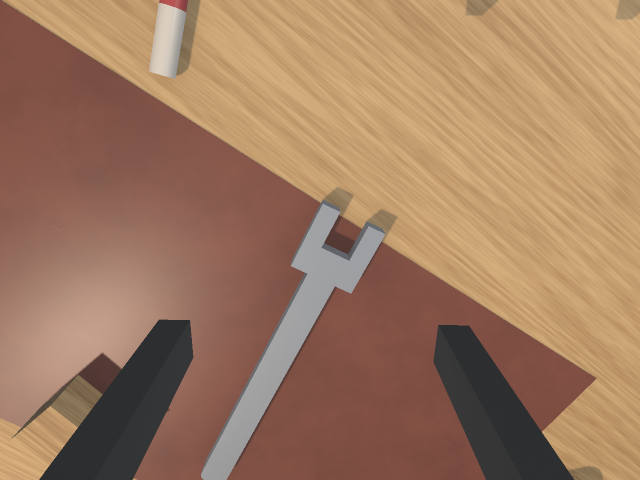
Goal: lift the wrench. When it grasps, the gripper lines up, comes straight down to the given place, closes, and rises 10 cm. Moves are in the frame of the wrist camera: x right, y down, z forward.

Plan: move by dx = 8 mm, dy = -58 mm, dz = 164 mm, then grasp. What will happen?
It swings in the fingers, since they grip too far from its center of mass.

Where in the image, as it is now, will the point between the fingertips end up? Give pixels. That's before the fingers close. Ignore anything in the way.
(329, 203)

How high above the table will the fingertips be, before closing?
5 mm

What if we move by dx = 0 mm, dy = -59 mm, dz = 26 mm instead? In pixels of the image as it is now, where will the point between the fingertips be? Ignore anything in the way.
(315, 168)

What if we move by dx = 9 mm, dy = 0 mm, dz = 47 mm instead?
(336, 313)

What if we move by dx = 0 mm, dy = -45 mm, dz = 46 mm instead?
(315, 210)

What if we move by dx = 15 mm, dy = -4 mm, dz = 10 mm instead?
(358, 321)
